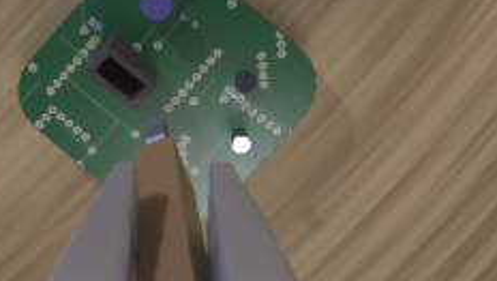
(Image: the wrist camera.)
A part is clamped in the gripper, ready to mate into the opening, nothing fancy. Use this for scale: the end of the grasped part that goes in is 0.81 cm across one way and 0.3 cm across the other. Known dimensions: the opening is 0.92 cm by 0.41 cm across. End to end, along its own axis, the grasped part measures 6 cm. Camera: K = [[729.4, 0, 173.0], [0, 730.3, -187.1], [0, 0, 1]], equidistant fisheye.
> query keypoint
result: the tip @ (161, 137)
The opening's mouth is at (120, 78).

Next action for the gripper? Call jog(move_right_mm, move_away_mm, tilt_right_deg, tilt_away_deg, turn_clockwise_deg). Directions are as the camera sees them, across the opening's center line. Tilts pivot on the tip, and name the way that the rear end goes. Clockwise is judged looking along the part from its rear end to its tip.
jog(-8.9, -5.4, -4, -4, -30)

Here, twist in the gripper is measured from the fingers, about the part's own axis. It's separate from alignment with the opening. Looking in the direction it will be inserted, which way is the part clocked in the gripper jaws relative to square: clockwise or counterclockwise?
Counterclockwise

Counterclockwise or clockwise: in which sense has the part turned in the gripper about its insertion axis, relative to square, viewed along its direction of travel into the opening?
Counterclockwise

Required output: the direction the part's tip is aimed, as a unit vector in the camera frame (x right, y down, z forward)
[-0.06, 0.04, 1.00]

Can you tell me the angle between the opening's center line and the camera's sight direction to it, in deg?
15 degrees

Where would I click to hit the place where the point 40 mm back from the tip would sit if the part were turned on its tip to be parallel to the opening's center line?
(153, 243)

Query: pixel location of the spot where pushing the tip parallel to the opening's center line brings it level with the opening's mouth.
(163, 114)
